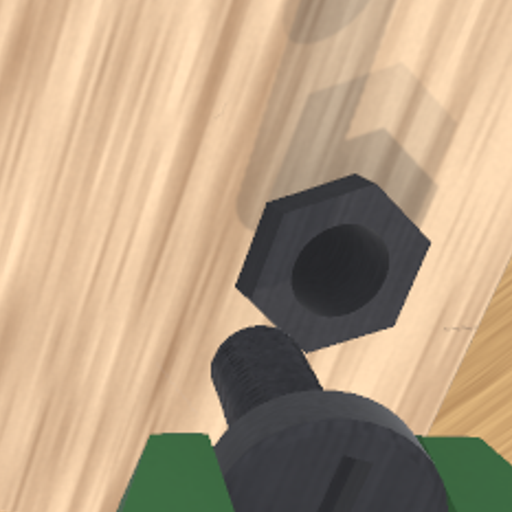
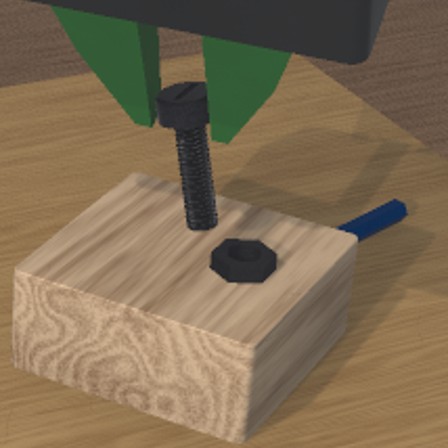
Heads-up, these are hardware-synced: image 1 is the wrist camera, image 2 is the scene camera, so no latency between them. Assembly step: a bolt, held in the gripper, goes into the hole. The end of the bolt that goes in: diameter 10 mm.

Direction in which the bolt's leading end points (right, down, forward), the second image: [0.17, 0.88, 0.45]
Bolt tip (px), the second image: (202, 225)
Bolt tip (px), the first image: (255, 365)
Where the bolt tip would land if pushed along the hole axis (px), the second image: (199, 256)

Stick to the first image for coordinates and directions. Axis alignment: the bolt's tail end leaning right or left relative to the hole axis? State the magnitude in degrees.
Left, 11.9°
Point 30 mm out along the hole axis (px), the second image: (253, 168)
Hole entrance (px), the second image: (244, 253)

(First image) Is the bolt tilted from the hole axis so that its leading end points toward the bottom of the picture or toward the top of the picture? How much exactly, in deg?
Down, 0.8°
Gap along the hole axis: 11.3 mm
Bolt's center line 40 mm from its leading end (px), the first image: (317, 505)
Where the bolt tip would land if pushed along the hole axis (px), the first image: (223, 334)

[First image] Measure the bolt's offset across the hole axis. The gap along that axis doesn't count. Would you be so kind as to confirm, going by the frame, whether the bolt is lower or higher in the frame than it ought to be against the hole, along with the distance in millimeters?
Lower, 8.0 mm

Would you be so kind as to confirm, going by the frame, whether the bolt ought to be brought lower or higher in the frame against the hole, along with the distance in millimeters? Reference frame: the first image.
Higher, 8.0 mm
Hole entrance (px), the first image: (340, 271)
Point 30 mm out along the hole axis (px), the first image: (462, 352)
